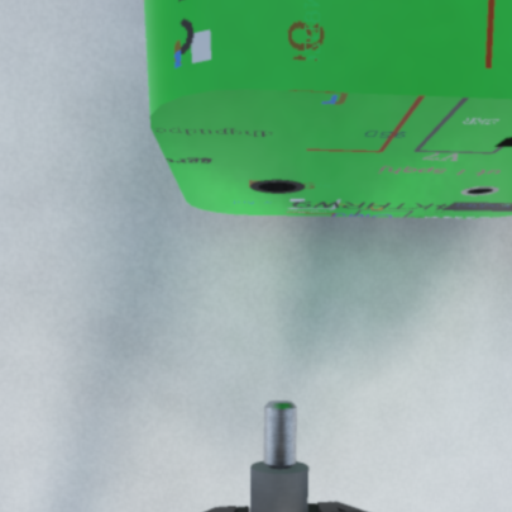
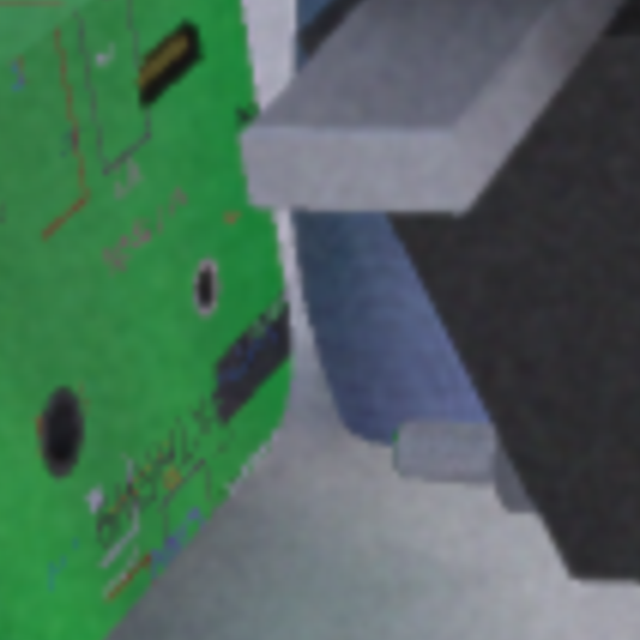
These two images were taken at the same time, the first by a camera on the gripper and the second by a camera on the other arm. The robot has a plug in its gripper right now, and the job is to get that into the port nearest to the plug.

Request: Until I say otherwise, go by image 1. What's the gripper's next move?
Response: It's lined up and straight, so slide it straight in.
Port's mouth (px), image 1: [277, 186]
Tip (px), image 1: [280, 401]
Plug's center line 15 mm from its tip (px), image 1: [279, 489]
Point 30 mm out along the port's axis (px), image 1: [280, 380]
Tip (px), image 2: [399, 448]
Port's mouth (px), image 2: [62, 432]
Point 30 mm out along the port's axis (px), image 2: [363, 448]
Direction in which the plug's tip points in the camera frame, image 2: [-0.93, -0.05, 0.37]
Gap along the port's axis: 33.5 mm
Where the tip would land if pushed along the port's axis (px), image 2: [61, 431]
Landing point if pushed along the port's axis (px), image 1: [277, 186]
